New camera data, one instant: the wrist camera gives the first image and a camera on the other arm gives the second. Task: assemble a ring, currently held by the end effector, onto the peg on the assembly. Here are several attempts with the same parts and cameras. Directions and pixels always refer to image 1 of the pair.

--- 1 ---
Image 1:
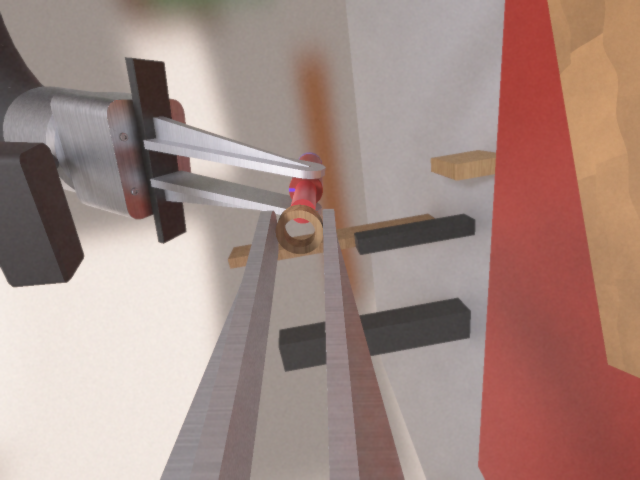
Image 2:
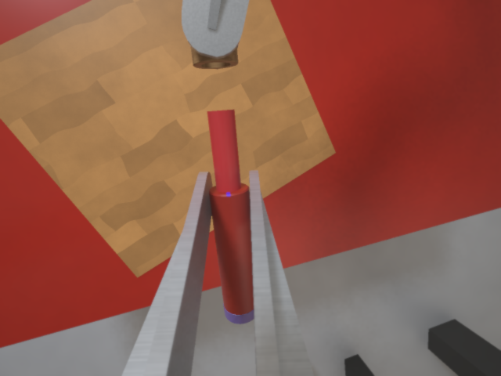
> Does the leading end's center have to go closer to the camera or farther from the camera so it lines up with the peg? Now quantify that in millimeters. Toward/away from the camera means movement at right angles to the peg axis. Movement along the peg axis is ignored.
0.0 mm

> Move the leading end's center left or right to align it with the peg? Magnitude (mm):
0.0 mm

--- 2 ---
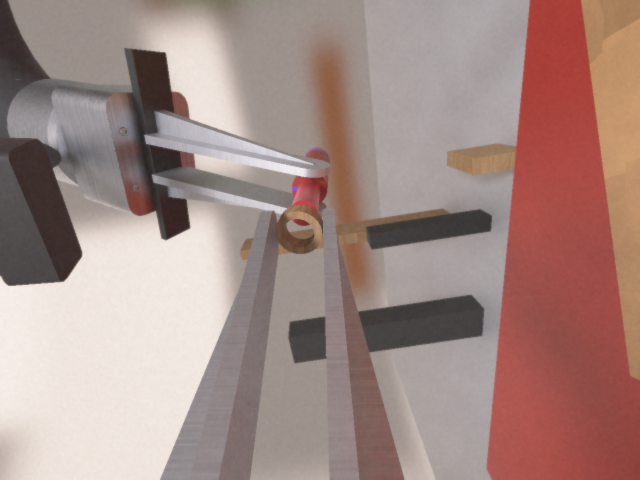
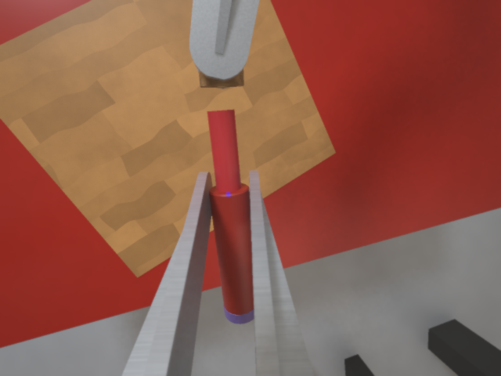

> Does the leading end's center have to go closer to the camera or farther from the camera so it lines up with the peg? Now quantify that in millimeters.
closer, 1.7 mm

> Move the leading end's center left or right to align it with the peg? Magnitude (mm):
left, 0.4 mm

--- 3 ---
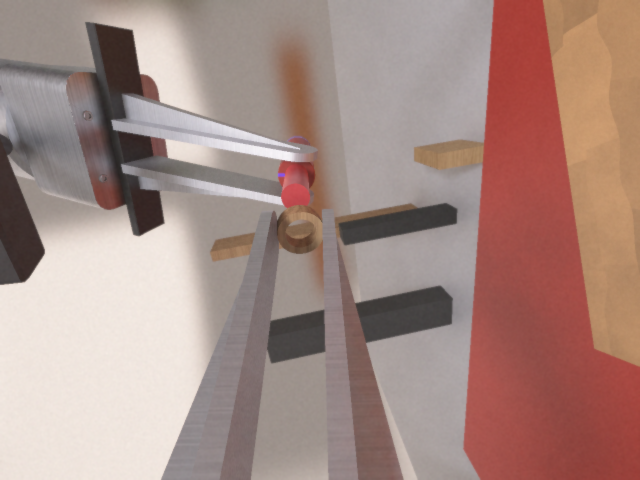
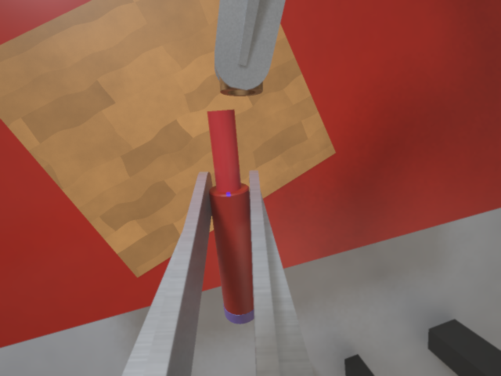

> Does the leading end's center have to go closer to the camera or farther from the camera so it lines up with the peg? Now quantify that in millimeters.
closer, 9.7 mm

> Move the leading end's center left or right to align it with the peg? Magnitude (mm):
left, 1.8 mm

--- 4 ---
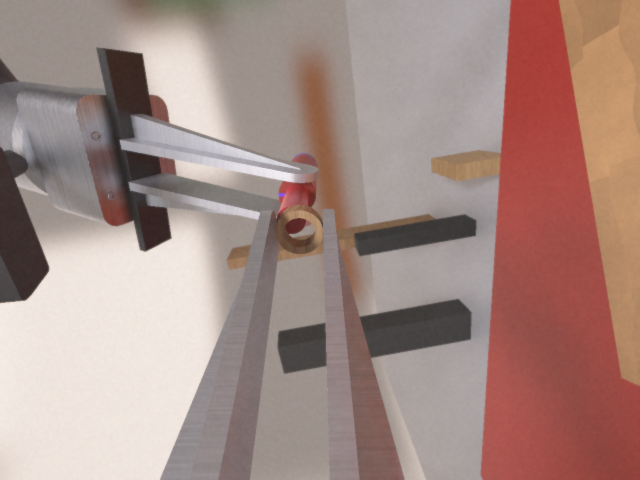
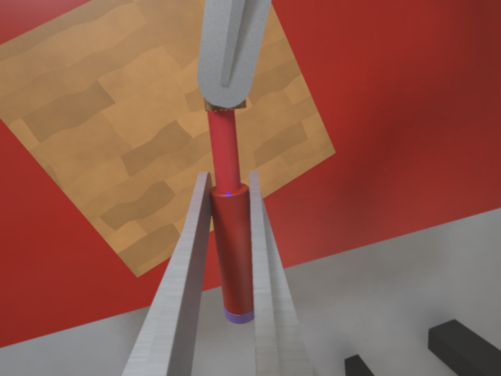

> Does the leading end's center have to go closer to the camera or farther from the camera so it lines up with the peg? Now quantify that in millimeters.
closer, 1.5 mm

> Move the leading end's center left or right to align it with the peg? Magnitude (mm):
left, 4.1 mm

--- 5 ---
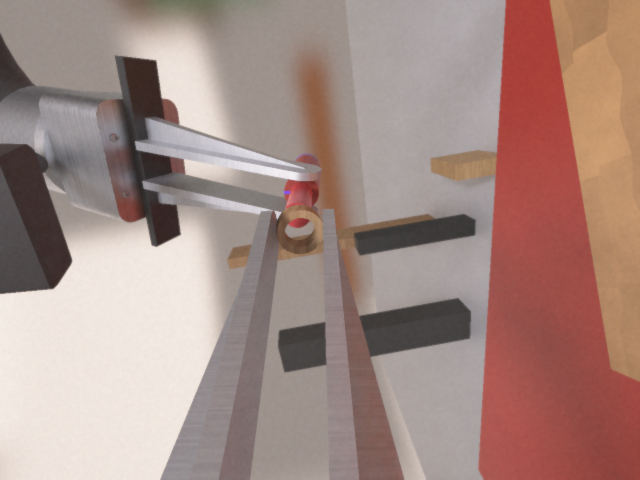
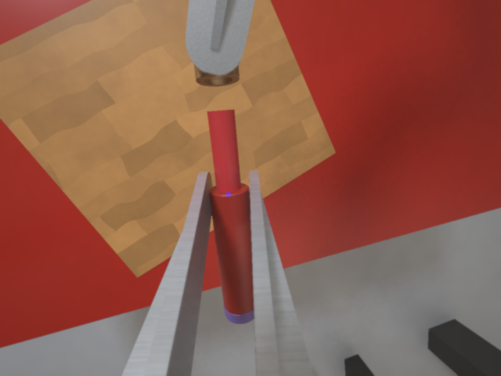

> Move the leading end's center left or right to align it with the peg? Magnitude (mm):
left, 1.6 mm

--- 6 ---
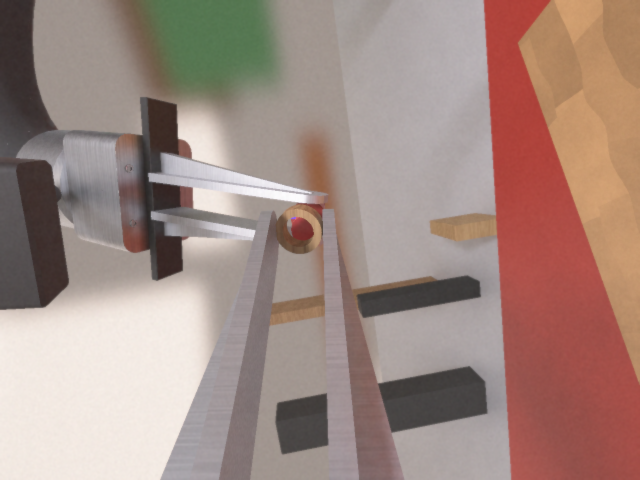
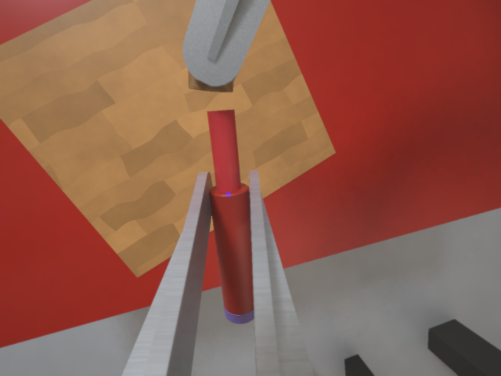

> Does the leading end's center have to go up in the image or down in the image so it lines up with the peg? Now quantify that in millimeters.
down, 3.1 mm

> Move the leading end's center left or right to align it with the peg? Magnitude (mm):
right, 0.7 mm
